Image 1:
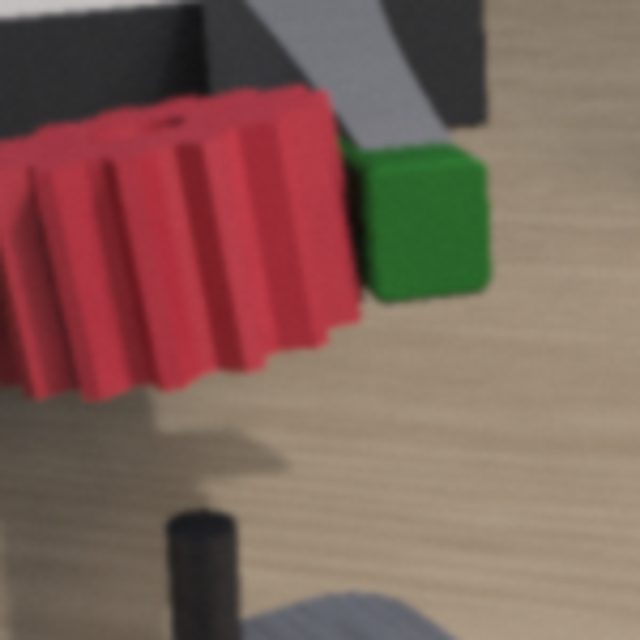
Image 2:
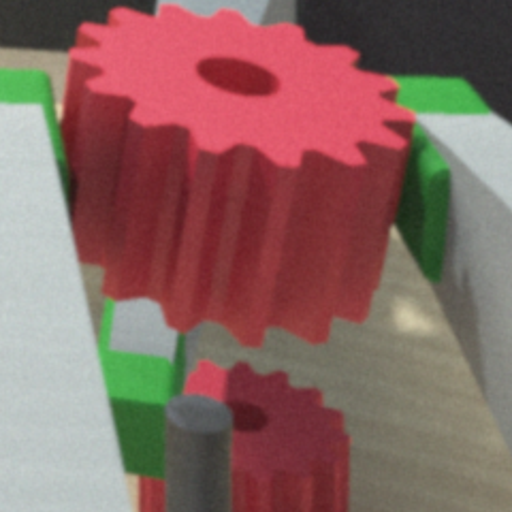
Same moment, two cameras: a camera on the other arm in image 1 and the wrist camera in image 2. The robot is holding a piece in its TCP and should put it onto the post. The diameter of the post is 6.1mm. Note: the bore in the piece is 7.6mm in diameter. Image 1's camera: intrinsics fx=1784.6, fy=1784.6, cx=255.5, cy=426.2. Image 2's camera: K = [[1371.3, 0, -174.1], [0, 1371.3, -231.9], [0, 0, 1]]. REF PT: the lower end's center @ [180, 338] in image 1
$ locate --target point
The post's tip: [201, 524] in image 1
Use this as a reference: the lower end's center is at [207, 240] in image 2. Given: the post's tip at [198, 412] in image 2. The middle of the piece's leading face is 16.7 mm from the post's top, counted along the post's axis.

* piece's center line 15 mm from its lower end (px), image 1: [142, 151]
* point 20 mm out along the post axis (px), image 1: [189, 296]
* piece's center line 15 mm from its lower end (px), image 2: [234, 93]
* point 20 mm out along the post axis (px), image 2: [199, 209]
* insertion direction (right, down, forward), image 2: [0.03, 0.99, 0.13]
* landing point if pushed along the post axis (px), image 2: [206, 409]
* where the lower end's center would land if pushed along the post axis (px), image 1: [191, 528]

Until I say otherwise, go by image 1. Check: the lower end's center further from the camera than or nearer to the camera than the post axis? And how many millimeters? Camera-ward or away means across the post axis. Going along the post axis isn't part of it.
nearer, 1 mm

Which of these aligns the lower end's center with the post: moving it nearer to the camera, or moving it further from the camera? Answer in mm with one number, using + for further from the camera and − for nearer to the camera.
1

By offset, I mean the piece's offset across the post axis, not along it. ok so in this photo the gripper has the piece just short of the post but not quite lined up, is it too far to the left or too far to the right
too far to the left

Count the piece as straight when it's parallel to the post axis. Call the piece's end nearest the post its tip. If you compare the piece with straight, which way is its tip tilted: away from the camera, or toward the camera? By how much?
Toward the camera, 6 degrees

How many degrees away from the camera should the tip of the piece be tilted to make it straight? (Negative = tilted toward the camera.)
6°

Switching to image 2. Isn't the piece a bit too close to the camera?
No

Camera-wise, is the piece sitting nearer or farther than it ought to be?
farther

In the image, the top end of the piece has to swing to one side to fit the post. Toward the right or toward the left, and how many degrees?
Toward the left, 9°
